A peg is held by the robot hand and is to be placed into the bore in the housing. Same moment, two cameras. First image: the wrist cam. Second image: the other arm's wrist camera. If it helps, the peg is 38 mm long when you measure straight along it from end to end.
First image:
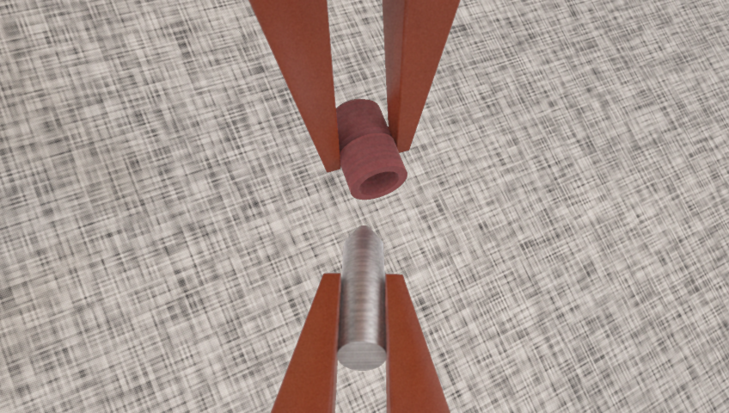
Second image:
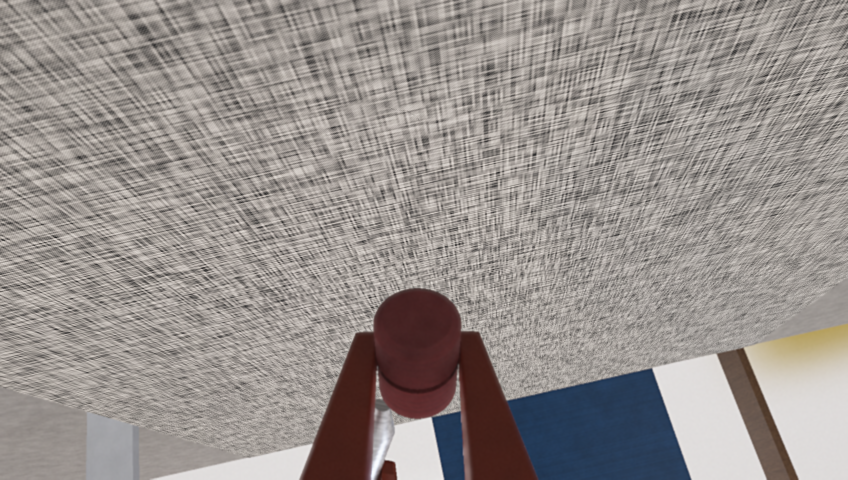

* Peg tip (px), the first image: [363, 230]
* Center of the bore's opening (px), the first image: [379, 183]
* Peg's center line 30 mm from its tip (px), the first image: [362, 325]
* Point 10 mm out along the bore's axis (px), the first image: [391, 215]
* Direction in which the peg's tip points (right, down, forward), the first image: [0.01, -0.64, 0.77]
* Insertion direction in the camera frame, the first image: [-0.32, -0.85, 0.43]
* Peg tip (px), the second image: [381, 405]
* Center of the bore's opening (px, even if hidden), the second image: [417, 382]
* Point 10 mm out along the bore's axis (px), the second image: [417, 404]
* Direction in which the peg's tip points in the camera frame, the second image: [0.30, -0.86, -0.40]
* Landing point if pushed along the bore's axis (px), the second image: [378, 379]
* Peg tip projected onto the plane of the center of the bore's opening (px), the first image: [350, 193]
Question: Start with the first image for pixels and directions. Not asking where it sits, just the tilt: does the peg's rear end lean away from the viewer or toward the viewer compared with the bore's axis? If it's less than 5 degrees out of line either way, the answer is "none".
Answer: Toward
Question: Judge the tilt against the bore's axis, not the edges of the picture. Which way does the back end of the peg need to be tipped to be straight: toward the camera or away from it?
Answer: The back end needs to be tipped away from the camera.
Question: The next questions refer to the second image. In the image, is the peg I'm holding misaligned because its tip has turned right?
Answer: Yes
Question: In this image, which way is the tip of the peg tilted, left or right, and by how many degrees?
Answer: Right, 19.2 degrees
